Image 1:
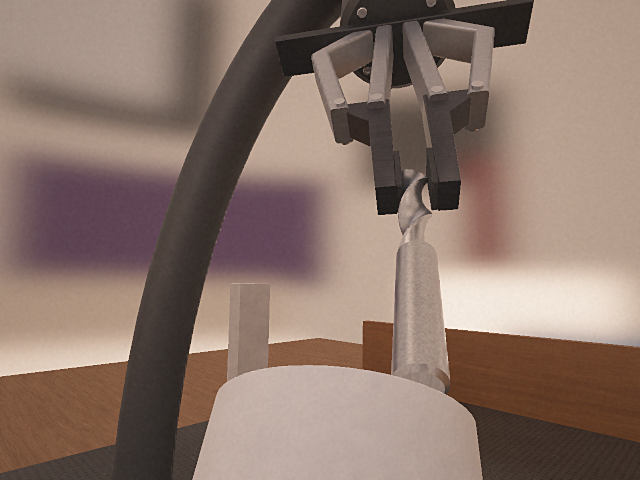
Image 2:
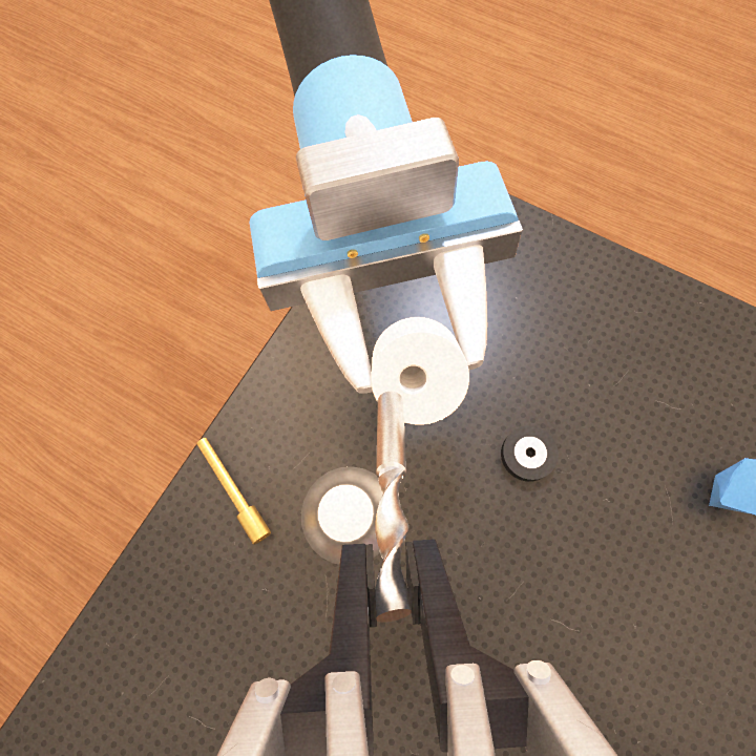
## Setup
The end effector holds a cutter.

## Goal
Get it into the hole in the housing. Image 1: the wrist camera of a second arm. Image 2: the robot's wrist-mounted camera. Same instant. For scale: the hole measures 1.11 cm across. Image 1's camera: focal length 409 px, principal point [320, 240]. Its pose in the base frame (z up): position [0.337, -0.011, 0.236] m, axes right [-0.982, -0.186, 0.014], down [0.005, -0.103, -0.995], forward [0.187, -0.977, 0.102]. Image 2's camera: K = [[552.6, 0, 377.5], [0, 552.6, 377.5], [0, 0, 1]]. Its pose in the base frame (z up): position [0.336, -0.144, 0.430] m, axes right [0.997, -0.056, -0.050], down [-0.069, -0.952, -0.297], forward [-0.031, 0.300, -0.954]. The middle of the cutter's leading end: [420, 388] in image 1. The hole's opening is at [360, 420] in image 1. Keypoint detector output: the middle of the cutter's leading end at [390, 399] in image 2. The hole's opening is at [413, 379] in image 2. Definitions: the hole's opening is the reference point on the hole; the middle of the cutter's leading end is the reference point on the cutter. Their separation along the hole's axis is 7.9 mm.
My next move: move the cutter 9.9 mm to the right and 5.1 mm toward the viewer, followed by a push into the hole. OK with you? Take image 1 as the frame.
No. That move goes the wrong way. Swing the cutter's tail end 17 degrees toward the viewer, pivoting on its leading end. Move the cutter 9.9 mm to the left and 5.1 mm toward the viewer. Then push it straight in.
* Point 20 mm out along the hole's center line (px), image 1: [365, 311]
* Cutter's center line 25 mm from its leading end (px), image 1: [417, 296]
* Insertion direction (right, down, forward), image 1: [-0.12, 0.75, -0.65]
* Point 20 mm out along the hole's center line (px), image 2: [415, 396]
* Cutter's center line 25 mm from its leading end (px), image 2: [390, 441]
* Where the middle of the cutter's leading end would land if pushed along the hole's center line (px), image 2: [390, 393]
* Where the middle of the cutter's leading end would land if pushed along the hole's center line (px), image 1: [422, 436]

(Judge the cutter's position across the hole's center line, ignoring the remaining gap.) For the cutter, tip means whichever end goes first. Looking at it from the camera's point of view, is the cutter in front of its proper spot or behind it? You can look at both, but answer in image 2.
behind

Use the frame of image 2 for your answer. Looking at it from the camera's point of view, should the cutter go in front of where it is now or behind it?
front
